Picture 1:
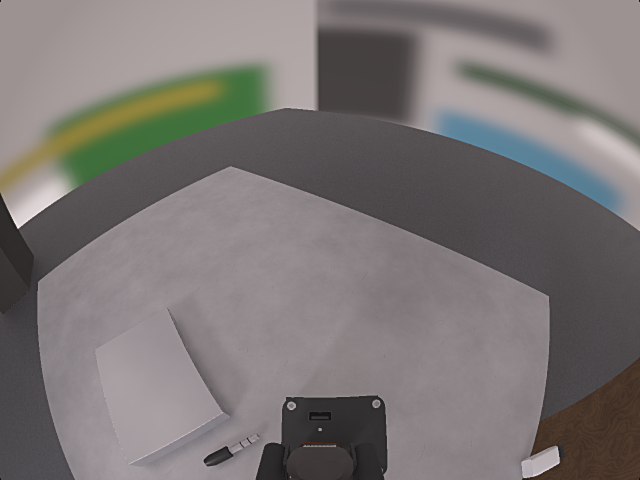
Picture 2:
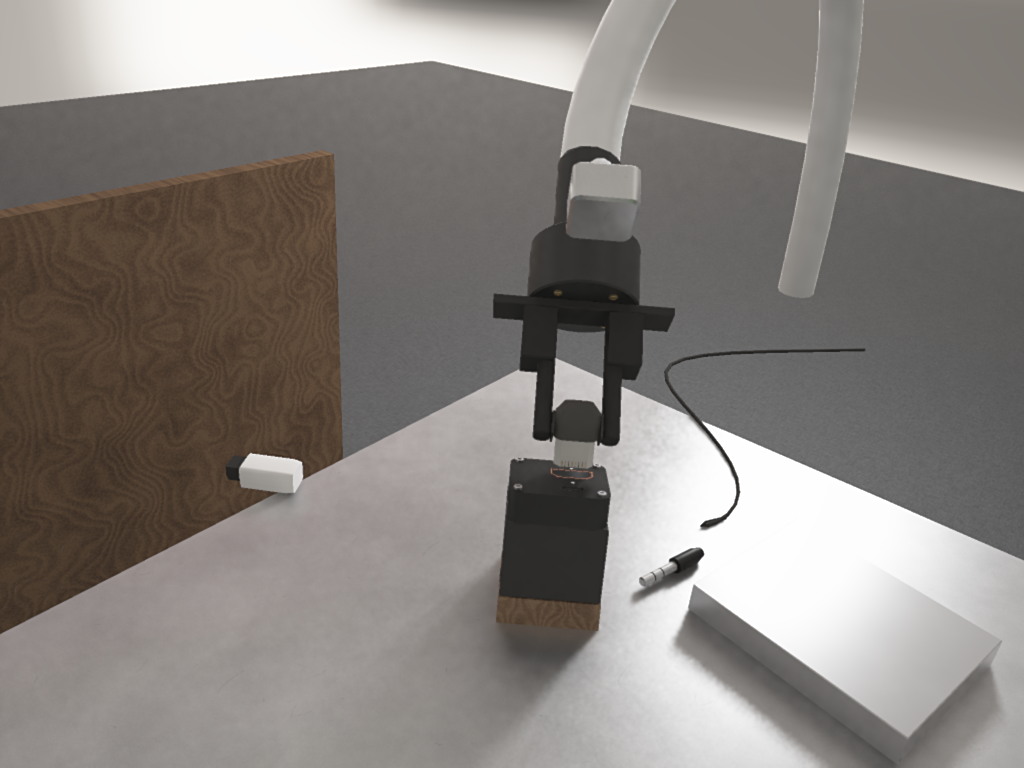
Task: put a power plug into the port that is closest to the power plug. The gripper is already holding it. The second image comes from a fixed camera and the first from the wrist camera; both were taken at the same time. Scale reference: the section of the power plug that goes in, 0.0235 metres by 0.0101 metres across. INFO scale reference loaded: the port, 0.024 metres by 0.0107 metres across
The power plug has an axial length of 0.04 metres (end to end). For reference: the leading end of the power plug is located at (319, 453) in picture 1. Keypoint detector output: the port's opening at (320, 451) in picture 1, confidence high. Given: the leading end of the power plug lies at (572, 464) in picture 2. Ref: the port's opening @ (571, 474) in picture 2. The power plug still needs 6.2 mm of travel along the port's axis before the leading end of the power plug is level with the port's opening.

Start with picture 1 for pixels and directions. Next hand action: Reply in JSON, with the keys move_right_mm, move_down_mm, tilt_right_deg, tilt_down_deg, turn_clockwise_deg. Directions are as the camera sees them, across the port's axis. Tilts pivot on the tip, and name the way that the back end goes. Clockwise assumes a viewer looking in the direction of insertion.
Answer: {"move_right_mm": 0.0, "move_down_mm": -0.3, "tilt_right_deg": 0, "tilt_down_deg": 0, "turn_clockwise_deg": 0}
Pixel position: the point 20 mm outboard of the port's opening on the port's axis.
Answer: (319, 457)
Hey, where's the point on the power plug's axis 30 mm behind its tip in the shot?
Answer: (319, 465)
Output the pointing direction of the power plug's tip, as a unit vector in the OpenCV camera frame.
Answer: [0.00, 0.62, 0.78]
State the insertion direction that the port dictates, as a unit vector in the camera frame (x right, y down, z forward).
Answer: [0.00, 0.62, 0.78]
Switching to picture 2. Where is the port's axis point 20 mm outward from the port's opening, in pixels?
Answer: (575, 443)
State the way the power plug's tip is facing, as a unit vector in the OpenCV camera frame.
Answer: [-0.08, 0.96, 0.29]
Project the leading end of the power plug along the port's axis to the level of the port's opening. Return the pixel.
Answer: (571, 474)
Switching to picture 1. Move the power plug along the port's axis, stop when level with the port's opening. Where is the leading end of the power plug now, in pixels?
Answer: (320, 451)
